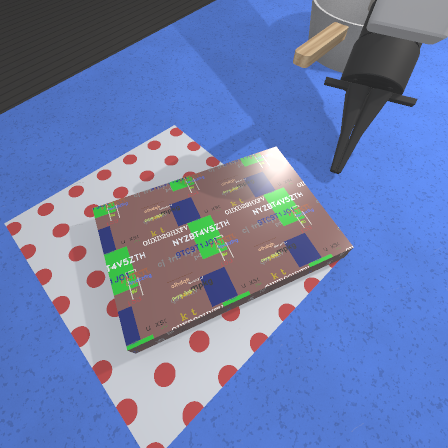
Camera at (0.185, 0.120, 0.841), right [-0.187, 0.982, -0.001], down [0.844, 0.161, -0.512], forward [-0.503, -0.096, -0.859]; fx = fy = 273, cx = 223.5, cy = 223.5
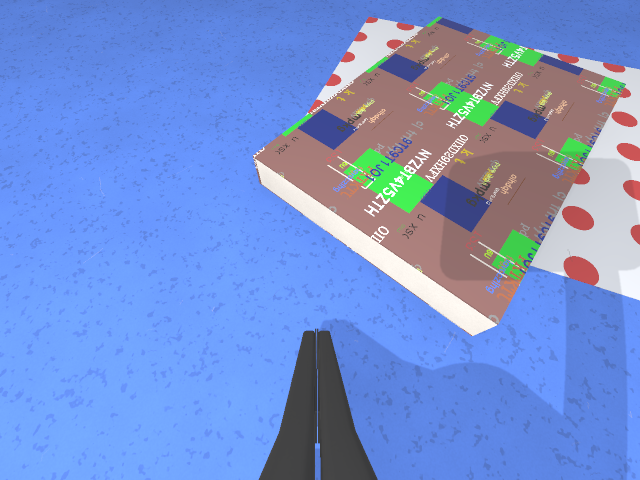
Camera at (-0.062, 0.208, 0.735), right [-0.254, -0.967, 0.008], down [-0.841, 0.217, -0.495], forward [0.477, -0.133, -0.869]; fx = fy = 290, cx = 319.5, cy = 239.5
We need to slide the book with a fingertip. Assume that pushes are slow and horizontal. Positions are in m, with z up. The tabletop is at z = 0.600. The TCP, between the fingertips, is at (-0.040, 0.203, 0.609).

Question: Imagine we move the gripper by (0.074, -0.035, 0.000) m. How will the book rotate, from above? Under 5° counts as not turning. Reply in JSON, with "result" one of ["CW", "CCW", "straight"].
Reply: {"result": "CW"}

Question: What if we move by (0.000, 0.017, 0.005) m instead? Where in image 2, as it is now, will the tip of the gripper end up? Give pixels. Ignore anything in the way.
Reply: (274, 351)
